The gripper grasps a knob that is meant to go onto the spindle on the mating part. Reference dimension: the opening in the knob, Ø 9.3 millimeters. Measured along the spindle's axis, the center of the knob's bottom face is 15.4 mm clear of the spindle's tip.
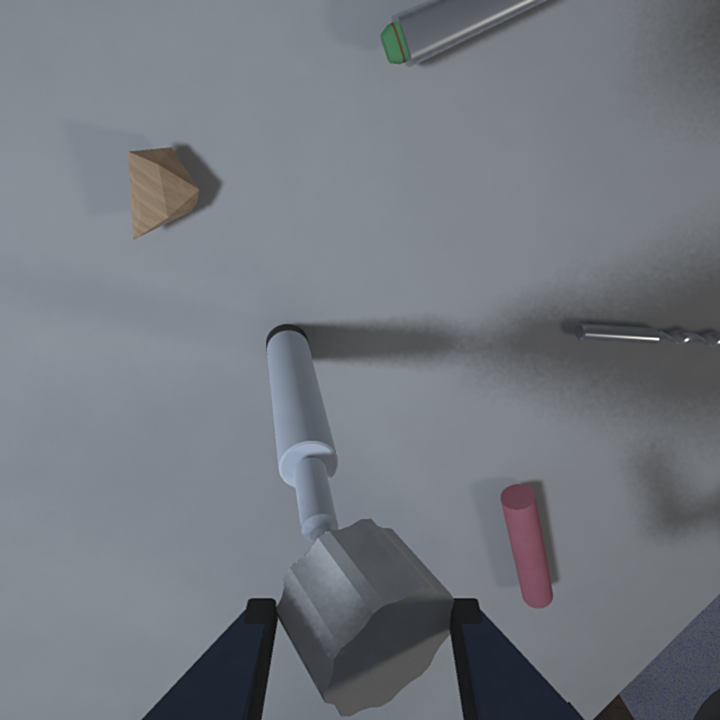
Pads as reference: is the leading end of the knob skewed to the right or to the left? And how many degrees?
32° left
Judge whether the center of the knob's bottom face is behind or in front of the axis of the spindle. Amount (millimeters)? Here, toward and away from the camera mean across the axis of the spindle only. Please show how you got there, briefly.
Leading end at [339, 576], spindle at [320, 533]
Gap along the axis ≈ 15.4 mm
Pushed straight on, it lands at [329, 525]
Its miss has a component of 6.2 px toward the viewer
Scale that way ≈ 3.11 px/mm
Offset = 6.2 / 3.11 = 2.0 mm
=> 2.0 mm in front
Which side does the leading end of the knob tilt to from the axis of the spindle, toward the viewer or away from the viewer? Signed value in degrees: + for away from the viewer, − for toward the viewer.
-3
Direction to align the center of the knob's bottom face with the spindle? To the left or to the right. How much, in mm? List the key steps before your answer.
Leading end at [339, 576], spindle at [320, 533]
Gap along the axis ≈ 15.4 mm
Pushed straight on, it lands at [329, 525]
Its miss has a component of 9.9 px to the right
Scale that way ≈ 4.22 px/mm
Offset = 9.9 / 4.22 = 2.3 mm
=> 2.3 mm left
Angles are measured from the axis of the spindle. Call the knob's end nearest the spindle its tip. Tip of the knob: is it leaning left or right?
Left.
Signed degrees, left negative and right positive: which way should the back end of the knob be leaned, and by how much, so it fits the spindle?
-20°
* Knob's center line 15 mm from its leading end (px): [378, 629]
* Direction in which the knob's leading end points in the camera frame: [-0.54, -0.39, 0.74]
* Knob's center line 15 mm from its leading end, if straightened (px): [352, 638]
